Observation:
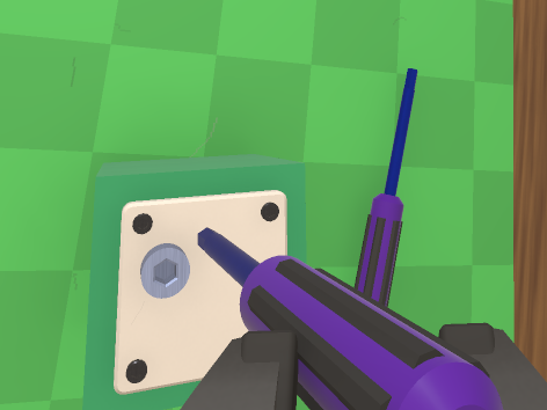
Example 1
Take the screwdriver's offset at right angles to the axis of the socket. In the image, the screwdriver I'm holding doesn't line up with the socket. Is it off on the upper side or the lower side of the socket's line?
upper
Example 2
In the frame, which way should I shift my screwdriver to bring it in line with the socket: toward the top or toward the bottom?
bottom
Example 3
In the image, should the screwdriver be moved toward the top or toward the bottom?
Bottom
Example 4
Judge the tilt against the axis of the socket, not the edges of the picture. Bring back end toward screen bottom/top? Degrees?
Toward screen top, 1.6°
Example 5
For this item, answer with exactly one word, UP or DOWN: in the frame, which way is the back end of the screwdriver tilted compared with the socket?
DOWN
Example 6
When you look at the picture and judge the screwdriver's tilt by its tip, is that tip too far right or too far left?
The tip is too far left.
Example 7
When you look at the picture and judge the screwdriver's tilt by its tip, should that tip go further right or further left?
The tip should go further right.
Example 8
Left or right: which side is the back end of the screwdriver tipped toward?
Right
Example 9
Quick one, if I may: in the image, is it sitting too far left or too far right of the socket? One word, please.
right
